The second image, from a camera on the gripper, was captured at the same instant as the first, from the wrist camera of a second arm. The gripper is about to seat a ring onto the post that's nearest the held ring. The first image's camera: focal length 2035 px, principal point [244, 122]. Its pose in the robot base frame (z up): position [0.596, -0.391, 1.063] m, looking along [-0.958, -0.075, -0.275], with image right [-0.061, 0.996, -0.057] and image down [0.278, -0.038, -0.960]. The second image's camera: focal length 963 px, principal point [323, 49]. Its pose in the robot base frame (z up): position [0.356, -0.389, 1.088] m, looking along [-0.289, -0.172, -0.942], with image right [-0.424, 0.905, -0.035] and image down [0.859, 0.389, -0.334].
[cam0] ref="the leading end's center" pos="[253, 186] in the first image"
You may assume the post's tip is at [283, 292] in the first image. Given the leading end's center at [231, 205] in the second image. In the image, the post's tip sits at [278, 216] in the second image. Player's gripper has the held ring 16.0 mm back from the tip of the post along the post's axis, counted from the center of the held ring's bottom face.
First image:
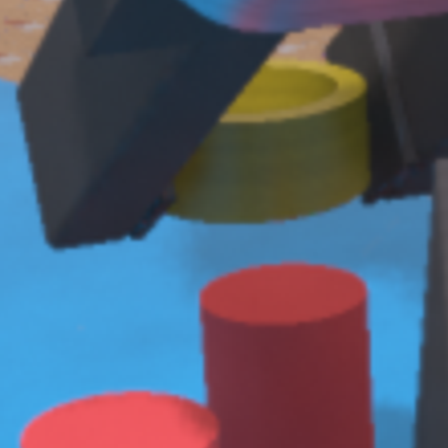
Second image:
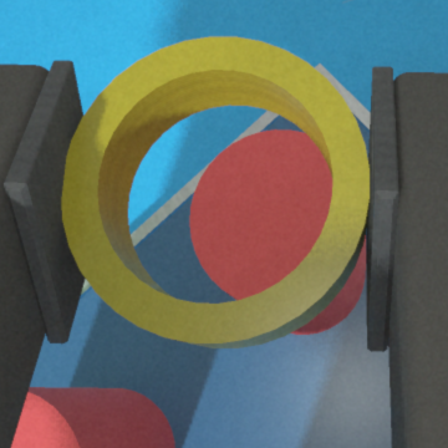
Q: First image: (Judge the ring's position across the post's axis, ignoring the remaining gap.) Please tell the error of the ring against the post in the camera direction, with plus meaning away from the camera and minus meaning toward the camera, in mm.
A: -2.8 mm
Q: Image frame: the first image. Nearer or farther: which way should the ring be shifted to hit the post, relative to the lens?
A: Farther
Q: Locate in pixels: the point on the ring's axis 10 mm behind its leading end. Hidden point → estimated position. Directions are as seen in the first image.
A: [249, 112]
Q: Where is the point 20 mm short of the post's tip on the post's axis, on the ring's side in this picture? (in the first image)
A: [275, 149]
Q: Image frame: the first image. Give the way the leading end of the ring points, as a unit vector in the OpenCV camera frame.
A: [0.06, 0.96, 0.28]
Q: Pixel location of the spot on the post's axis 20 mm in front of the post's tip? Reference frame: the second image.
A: [263, 184]
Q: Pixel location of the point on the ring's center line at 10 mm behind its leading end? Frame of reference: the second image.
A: [219, 188]
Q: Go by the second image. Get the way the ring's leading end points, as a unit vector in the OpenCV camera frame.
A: [0.04, 0.33, 0.94]
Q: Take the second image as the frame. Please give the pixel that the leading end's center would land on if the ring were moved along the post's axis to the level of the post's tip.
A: [247, 228]
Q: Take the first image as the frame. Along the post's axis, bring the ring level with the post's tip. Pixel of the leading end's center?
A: [260, 301]
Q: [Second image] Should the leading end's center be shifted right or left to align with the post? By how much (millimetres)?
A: right, 3.9 mm
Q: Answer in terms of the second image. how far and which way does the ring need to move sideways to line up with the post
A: 3.9 mm right
